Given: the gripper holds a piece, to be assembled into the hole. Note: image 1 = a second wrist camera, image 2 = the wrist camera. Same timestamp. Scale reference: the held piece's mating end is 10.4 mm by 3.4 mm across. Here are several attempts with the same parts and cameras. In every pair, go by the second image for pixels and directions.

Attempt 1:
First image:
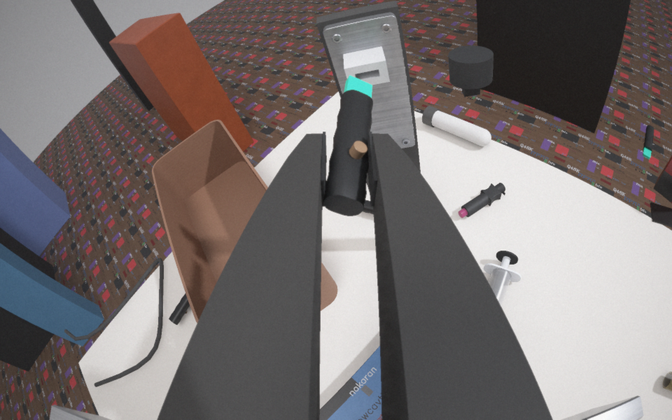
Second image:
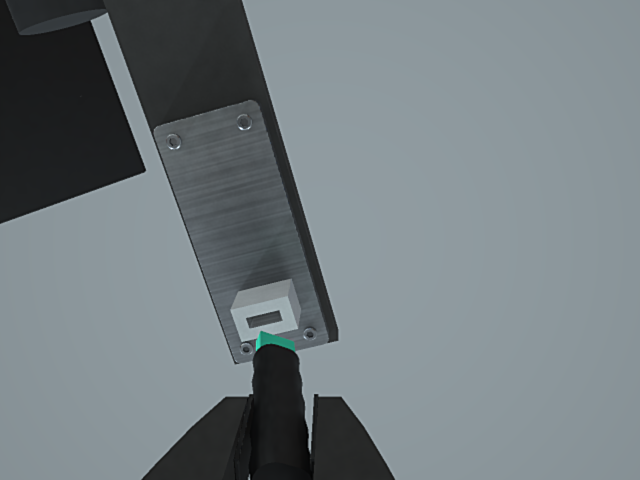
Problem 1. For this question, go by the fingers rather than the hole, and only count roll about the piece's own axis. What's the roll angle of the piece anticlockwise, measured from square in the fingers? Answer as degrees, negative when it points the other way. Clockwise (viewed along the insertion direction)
-23

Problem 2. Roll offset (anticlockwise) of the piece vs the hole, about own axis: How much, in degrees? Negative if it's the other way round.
-38

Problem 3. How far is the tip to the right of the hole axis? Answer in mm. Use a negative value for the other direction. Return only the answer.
5

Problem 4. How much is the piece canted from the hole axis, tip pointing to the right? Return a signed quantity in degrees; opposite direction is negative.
-7
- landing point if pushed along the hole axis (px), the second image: (278, 325)
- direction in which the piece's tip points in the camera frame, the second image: [-0.10, -0.28, 0.96]

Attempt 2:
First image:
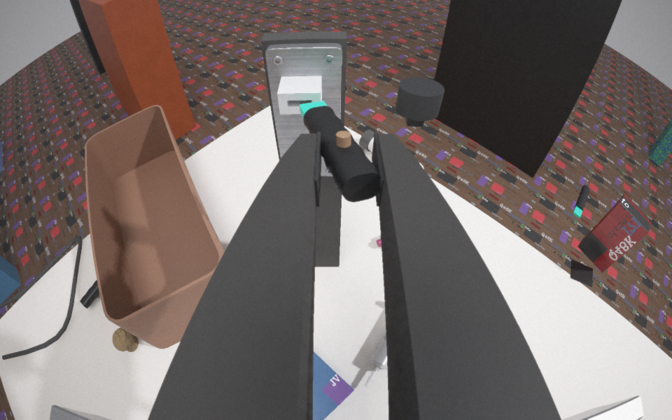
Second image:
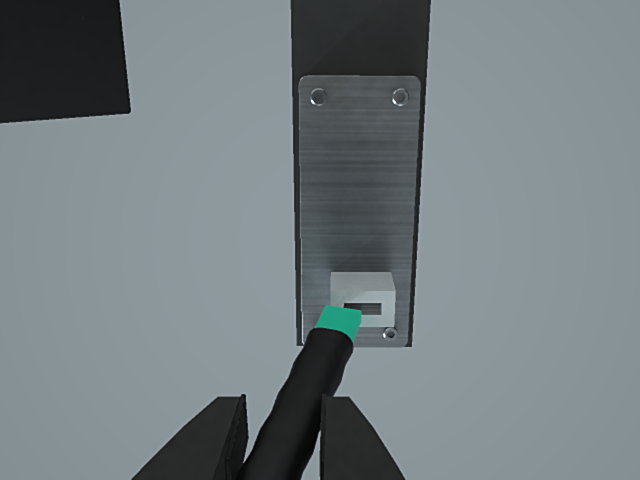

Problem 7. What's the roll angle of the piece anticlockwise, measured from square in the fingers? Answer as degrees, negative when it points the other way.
2

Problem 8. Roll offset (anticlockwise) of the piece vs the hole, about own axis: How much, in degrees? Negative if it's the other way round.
1

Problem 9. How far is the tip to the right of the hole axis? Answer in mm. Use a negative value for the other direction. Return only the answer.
-5

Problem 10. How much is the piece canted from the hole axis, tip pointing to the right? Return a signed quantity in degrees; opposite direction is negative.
18
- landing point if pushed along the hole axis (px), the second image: (343, 309)
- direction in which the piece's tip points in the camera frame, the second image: [0.30, -0.52, 0.80]

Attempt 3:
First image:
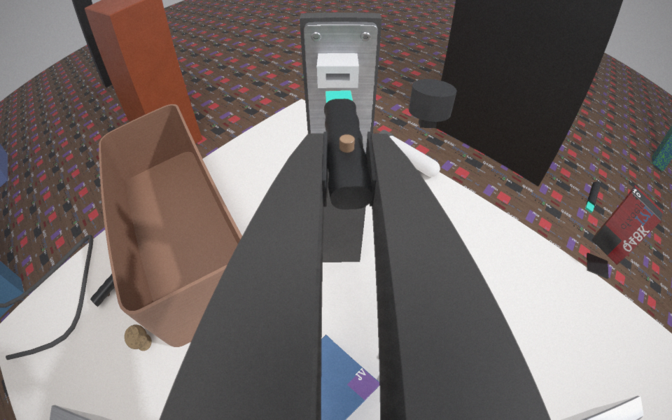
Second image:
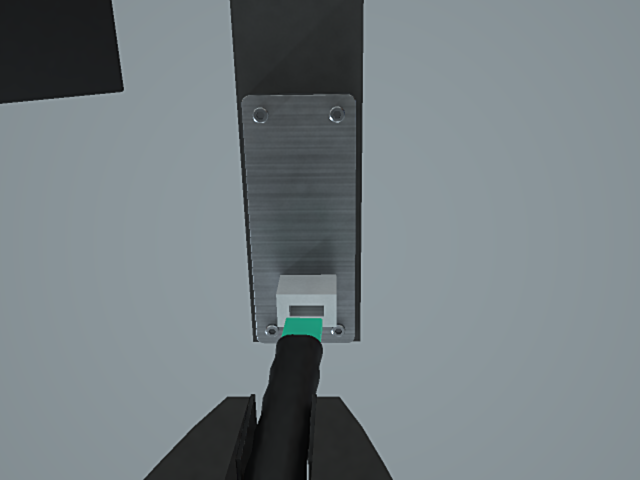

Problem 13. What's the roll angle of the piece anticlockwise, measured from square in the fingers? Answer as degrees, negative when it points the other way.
0

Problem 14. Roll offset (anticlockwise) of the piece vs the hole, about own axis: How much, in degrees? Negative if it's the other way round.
0

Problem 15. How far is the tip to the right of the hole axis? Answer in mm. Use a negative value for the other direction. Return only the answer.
0

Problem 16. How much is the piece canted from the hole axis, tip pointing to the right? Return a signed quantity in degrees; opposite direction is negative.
3
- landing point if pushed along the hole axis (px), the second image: (306, 304)
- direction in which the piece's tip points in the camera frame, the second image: [0.07, -0.42, 0.90]
